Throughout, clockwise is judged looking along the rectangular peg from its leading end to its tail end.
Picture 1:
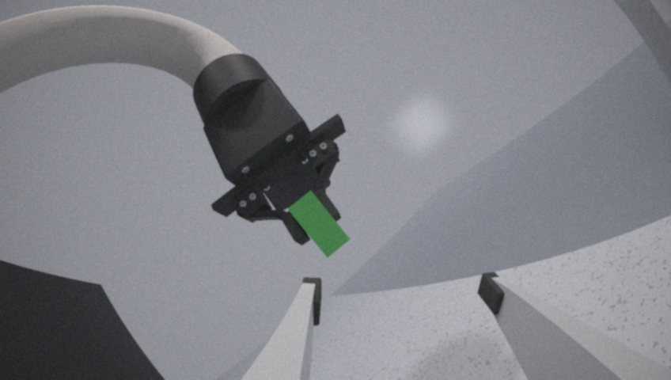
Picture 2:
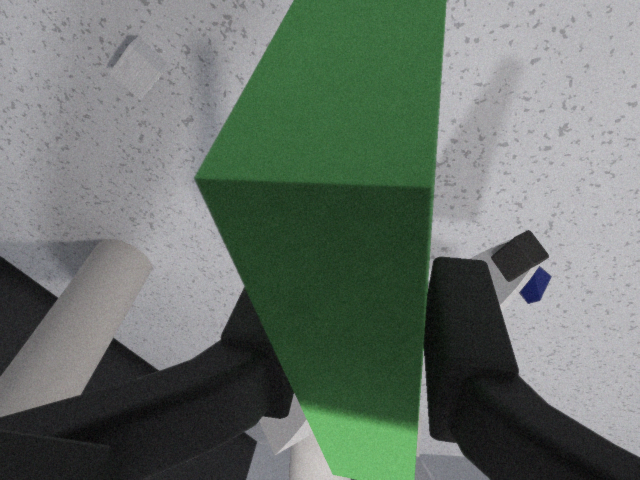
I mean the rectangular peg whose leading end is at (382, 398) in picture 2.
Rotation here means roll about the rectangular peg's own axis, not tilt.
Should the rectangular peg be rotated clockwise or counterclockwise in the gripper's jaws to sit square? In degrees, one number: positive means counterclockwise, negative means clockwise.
-4

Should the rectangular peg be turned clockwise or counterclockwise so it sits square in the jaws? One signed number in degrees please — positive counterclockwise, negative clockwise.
-4
